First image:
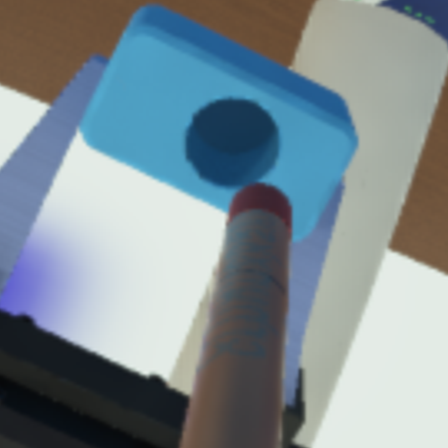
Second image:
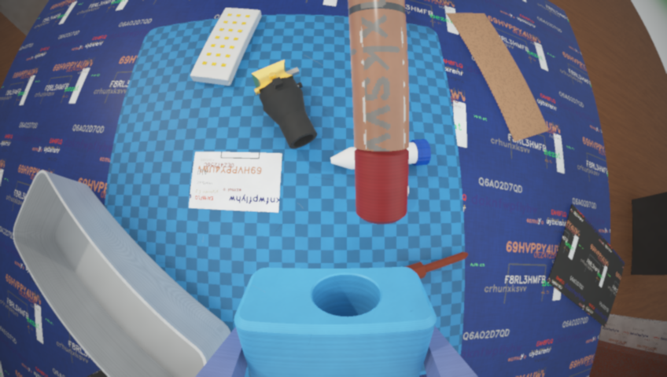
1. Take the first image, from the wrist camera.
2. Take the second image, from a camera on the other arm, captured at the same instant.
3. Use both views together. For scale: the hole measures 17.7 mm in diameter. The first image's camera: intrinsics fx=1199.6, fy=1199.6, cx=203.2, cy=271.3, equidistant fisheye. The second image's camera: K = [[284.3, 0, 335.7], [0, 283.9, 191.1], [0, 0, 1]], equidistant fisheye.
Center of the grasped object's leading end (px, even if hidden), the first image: (260, 211)
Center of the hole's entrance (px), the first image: (233, 143)
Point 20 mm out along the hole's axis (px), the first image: (231, 174)
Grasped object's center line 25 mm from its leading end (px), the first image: (254, 264)
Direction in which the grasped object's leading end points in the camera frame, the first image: [0.08, -0.37, 0.93]
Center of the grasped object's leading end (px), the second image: (381, 215)
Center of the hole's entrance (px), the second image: (346, 292)
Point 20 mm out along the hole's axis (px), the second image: (347, 222)
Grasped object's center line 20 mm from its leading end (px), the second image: (381, 120)
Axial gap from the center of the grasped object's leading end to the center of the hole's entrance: 23 mm
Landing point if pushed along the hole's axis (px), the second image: (374, 298)
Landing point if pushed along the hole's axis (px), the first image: (259, 172)

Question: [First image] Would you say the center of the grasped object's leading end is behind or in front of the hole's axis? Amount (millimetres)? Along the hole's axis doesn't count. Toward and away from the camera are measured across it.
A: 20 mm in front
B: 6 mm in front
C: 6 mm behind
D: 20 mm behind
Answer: C

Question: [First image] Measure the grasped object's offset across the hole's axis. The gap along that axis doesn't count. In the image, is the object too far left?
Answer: No

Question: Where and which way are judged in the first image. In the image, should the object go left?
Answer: Yes

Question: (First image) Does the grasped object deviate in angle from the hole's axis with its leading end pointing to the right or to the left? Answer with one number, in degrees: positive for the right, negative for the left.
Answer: 3

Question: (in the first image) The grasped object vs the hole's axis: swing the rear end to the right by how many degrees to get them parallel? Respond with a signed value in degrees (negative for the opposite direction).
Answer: 3

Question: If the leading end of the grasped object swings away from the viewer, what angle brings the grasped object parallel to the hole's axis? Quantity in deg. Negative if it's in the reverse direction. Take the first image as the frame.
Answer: 0
